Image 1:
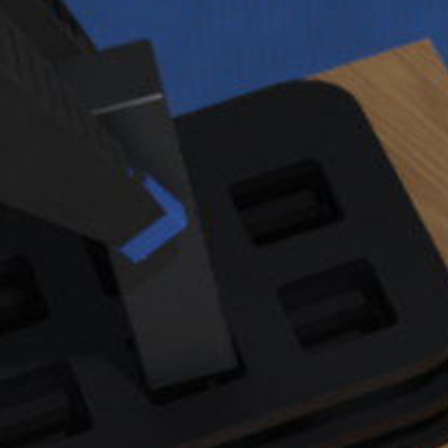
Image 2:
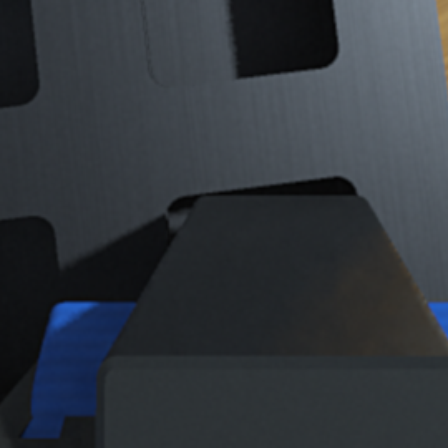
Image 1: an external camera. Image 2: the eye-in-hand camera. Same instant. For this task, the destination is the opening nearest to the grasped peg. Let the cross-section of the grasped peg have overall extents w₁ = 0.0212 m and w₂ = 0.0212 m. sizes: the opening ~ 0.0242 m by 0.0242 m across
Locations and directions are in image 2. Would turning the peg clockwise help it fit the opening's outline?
No.
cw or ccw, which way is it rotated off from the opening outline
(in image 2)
cw
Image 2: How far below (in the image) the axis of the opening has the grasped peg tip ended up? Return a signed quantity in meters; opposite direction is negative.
-0.0005
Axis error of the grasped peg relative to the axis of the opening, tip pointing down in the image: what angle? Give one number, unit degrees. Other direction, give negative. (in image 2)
-1.5
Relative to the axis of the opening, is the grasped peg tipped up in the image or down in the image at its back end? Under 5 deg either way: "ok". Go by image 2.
ok
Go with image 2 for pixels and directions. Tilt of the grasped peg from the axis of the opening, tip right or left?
right
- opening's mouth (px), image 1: (186, 356)
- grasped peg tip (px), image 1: (186, 349)
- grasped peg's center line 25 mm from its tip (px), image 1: (164, 271)
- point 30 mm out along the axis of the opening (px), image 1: (164, 268)
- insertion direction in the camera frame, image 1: [0.07, 0.64, 0.77]
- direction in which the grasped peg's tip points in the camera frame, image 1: [0.12, 0.68, 0.72]
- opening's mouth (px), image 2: (271, 284)
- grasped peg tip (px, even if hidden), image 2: (282, 284)
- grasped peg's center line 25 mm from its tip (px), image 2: (282, 329)
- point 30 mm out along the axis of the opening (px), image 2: (292, 331)
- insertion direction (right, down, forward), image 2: [-0.08, 0.09, 0.99]
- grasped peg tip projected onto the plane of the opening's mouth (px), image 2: (279, 279)
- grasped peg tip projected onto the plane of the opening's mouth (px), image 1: (189, 359)
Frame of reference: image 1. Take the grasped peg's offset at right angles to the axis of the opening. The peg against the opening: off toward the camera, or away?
toward the camera
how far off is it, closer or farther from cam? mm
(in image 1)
closer, 1.1 mm
